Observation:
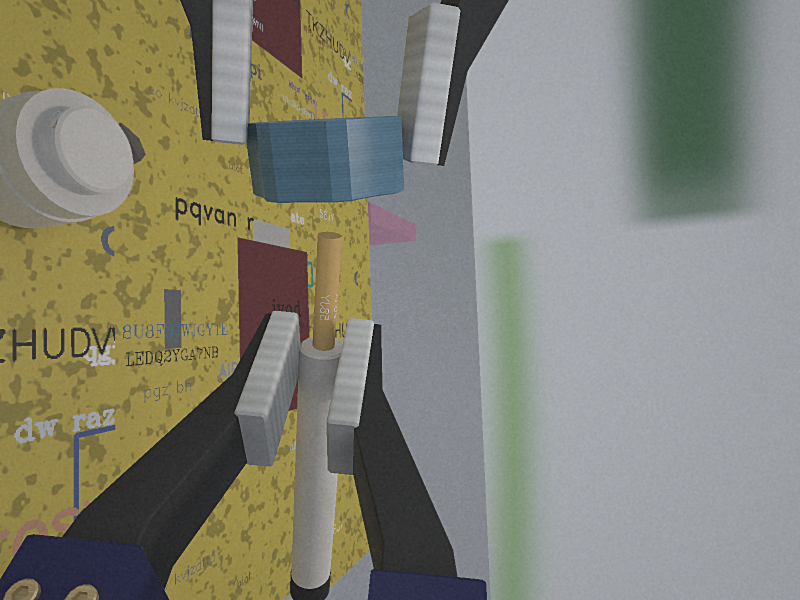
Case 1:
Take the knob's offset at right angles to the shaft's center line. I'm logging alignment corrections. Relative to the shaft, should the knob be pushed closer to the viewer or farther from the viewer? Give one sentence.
It should be pushed closer to the viewer.
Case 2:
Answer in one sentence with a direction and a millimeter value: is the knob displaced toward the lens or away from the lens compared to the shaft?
It is displaced 1.8 mm away from the lens.
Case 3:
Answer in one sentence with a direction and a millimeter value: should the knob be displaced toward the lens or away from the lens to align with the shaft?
It should be displaced 1.8 mm toward the lens.
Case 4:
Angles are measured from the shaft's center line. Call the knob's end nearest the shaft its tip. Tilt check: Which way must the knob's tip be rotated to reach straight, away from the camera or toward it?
The tip must be rotated 4° away from the camera.
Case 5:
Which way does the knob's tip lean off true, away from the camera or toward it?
Toward
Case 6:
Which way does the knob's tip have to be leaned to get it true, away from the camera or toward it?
Away
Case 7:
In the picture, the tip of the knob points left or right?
right
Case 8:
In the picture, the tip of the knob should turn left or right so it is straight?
left
